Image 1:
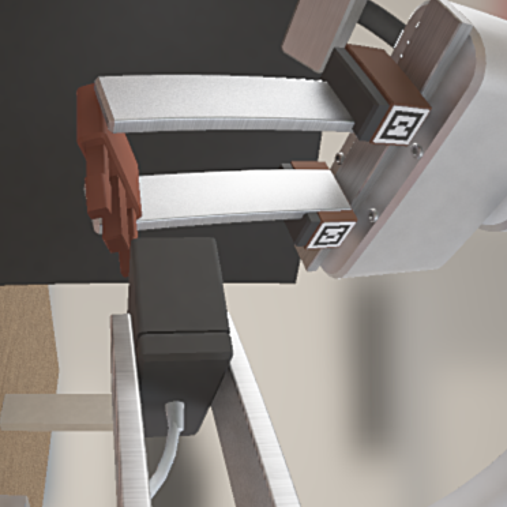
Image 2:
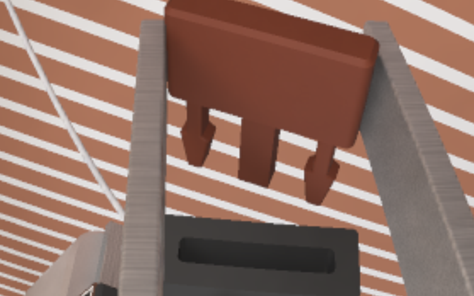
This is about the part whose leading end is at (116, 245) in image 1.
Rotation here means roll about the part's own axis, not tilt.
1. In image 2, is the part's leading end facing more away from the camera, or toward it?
Away
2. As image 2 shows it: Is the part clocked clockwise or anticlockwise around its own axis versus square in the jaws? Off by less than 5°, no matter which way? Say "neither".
Clockwise
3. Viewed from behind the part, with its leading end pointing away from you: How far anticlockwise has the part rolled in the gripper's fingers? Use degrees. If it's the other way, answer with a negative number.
-24
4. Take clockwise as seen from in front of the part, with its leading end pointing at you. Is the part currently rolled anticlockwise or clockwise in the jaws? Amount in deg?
Anticlockwise, 24°
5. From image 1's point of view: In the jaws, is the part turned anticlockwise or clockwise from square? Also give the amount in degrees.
Anticlockwise, 24°
